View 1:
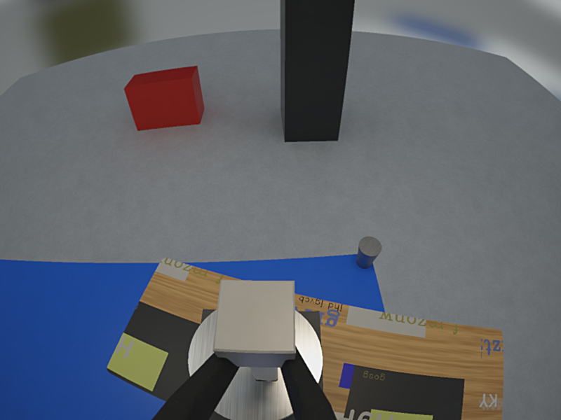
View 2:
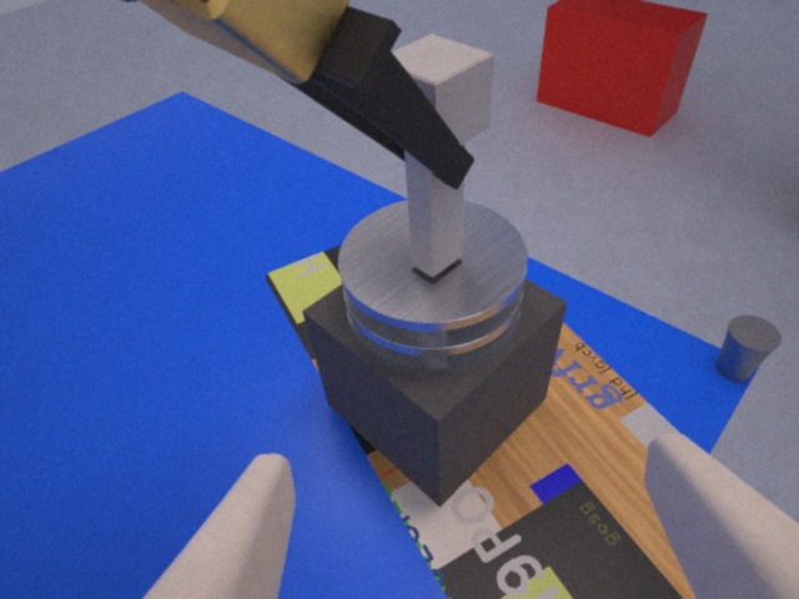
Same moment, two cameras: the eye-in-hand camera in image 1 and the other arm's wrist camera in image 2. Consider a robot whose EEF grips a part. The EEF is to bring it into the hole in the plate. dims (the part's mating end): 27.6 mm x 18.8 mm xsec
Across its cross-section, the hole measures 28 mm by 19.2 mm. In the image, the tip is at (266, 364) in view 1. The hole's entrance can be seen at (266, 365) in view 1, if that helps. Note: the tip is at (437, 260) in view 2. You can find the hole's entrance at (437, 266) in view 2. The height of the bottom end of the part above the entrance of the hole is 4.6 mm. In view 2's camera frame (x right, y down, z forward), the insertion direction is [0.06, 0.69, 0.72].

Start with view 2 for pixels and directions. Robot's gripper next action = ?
It's lined up and straight, so push it straight in.
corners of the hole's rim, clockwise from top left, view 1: (256, 350), (278, 350), (277, 381), (255, 381)
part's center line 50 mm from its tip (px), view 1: (263, 350)
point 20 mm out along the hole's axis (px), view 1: (265, 361)
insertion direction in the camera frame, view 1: [0.00, 0.65, 0.76]
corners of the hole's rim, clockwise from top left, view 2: (410, 270), (441, 248), (463, 261), (432, 285)
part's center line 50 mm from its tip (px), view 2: (435, 192)
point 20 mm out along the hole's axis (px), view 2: (436, 241)
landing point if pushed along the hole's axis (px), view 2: (437, 266)
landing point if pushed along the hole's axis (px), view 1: (266, 365)
